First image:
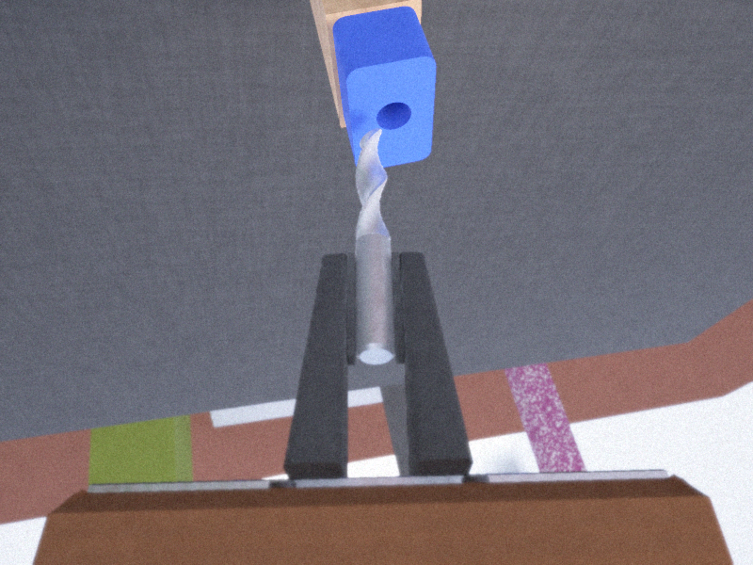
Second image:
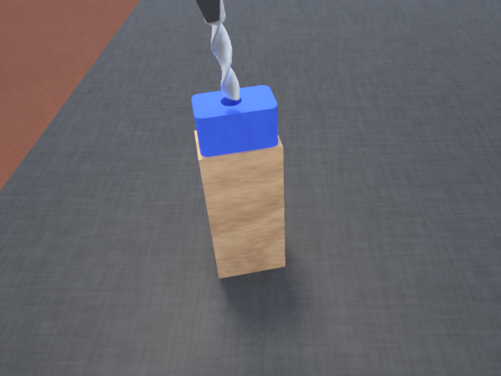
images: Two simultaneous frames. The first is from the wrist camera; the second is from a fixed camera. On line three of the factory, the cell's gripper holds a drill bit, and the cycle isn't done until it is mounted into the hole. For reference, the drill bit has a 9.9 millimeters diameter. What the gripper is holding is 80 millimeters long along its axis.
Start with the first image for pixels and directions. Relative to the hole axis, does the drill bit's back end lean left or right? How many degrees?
Left, 9°

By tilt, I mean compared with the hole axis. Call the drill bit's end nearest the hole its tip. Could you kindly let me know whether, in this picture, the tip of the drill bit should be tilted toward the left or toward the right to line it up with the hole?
The tip should be tilted toward the left.

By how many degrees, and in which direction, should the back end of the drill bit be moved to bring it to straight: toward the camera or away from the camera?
8°, away from the camera

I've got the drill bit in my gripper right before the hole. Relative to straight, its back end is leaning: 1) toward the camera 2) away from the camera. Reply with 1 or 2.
1
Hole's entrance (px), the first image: (393, 116)
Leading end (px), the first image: (370, 137)
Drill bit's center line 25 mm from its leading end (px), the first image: (371, 192)
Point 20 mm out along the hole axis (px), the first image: (407, 160)
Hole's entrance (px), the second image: (231, 100)
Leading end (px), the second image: (231, 96)
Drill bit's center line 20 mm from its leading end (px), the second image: (225, 65)
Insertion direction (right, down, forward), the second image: [0.05, 0.76, 0.64]
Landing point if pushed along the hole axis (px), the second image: (233, 109)
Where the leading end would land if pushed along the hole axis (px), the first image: (365, 121)

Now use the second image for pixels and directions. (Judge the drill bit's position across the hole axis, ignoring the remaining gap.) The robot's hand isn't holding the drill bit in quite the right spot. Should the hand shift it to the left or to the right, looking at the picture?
It should shift it to the left.
